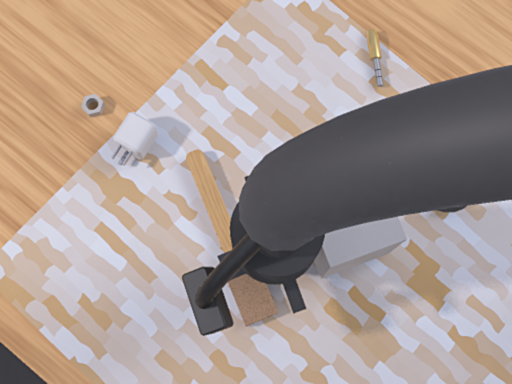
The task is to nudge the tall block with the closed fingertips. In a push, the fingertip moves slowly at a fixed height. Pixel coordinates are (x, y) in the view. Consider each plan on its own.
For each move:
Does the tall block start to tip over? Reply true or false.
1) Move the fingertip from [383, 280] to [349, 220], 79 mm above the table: true
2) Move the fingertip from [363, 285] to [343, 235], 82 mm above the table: true
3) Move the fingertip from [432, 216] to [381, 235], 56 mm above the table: false
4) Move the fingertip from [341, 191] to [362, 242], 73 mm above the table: true
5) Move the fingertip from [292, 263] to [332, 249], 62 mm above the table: false
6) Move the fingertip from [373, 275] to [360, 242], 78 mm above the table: true
